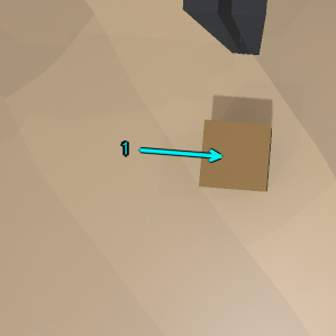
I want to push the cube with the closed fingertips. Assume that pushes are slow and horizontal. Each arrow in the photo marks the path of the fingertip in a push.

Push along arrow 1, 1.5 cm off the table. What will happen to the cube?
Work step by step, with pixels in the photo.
The push goes from [141, 150] to [219, 156].
In the photo, it goes mostly right.
The center of mass is at [238, 157].
The push's line passes through the center of mass.
Pushing right, through the center of mass, slides it with almost no turn.
Answer: It slides along with almost no turn.
